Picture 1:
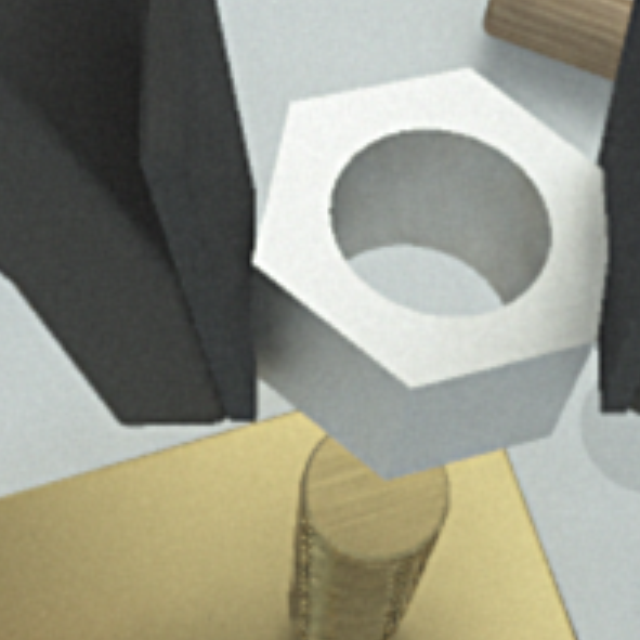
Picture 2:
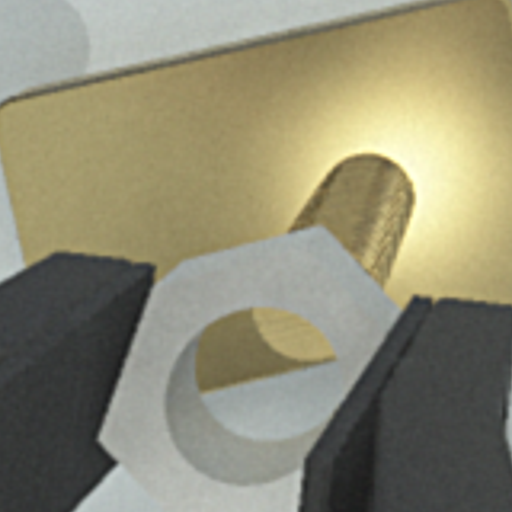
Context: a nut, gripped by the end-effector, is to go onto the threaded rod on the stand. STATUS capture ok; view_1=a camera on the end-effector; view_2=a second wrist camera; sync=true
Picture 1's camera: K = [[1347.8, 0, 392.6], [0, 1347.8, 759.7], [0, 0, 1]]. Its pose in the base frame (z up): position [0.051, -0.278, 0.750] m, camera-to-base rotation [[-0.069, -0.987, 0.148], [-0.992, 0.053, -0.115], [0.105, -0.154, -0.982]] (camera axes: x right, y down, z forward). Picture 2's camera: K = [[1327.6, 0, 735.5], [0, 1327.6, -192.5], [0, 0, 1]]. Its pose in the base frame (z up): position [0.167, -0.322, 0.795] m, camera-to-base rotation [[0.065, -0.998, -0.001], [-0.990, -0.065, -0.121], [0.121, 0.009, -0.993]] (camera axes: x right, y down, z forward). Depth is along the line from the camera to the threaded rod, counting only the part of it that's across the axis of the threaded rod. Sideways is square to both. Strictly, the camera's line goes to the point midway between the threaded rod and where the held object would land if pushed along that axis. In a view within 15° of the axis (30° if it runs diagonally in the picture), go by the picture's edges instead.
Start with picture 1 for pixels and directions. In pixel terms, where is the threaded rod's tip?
(376, 487)
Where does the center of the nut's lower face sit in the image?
(413, 330)
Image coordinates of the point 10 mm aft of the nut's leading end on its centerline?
(433, 252)
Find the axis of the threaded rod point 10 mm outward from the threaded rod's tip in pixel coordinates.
(386, 450)
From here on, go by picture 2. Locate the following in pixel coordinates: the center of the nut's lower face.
(276, 359)
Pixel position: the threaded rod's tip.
(312, 304)
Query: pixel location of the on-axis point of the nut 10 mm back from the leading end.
(260, 385)
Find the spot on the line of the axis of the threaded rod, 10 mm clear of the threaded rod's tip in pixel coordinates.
(296, 336)
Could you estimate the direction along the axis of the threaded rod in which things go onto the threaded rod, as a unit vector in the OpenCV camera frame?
[-0.12, -0.01, 0.99]
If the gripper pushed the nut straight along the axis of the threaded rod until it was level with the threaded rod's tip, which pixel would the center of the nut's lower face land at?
(321, 273)
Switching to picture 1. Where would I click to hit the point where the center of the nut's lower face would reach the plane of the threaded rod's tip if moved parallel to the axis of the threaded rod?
(382, 449)
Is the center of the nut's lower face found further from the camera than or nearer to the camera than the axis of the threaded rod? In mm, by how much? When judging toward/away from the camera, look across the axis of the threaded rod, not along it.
4.2 mm further
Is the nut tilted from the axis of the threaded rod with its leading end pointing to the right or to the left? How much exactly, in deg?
0°
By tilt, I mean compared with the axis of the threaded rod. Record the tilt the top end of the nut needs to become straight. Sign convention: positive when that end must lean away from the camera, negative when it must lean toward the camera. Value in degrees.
-9°
